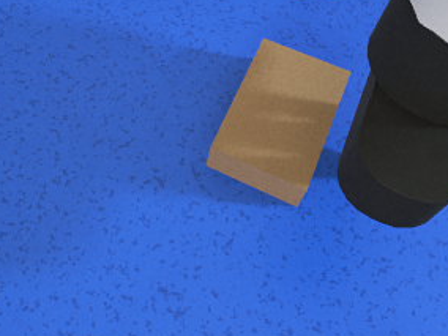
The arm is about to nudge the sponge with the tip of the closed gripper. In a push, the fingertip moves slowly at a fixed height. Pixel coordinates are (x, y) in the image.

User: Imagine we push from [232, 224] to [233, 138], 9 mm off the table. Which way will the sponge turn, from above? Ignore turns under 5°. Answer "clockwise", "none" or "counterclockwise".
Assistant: clockwise
